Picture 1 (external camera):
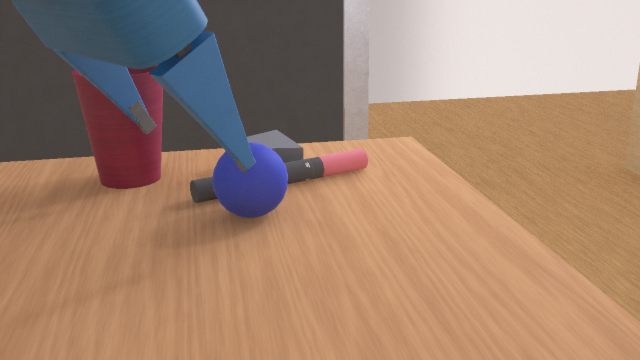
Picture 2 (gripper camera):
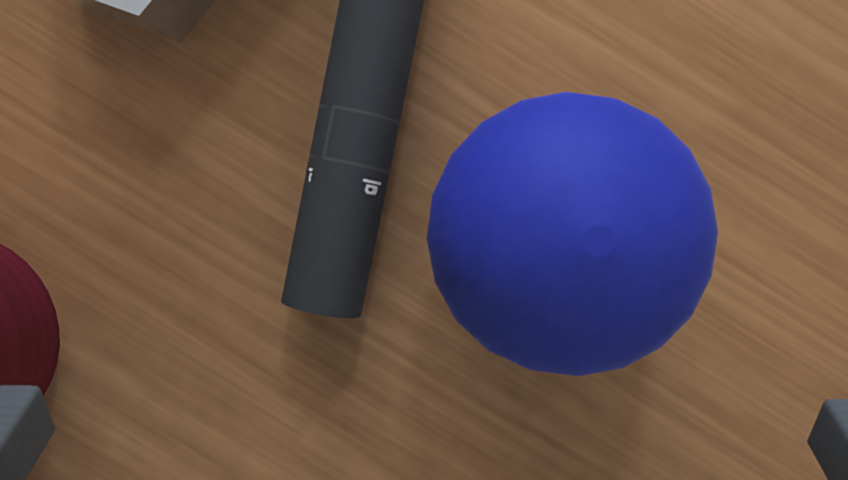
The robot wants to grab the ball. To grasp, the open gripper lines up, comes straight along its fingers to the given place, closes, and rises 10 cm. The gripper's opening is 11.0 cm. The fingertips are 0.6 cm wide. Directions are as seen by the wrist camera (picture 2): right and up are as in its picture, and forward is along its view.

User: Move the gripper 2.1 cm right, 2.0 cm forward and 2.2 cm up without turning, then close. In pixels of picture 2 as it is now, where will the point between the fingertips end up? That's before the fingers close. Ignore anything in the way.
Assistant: (548, 258)

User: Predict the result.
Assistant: It's held firmly, and lifts cleanly.
